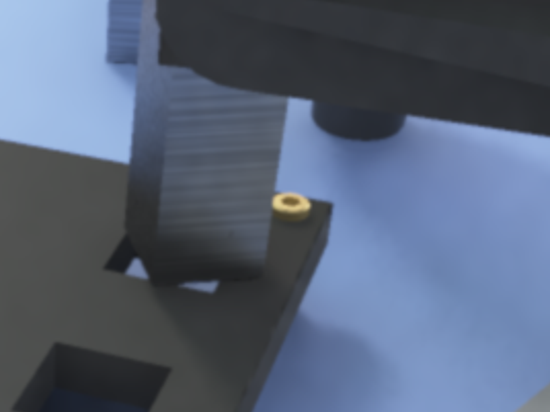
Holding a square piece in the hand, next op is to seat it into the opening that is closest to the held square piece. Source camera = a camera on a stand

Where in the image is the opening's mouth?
(173, 252)
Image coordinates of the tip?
(191, 255)
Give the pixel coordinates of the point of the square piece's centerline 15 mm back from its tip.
(202, 160)
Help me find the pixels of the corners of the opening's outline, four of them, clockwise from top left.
(137, 215), (243, 236), (212, 292), (102, 269)
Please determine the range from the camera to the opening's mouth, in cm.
22.4 cm
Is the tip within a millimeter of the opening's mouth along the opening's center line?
yes
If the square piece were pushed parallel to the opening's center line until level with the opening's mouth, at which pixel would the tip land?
(191, 257)
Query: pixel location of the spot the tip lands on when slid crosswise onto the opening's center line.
(174, 250)
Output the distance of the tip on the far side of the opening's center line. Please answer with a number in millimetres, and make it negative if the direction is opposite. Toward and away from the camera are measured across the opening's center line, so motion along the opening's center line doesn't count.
-1.1
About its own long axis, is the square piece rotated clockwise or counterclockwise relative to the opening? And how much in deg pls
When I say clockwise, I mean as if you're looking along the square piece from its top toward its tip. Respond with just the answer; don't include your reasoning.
32 degrees counterclockwise
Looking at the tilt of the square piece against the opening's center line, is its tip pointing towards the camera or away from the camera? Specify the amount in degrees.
1 degree towards
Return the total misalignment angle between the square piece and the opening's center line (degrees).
2
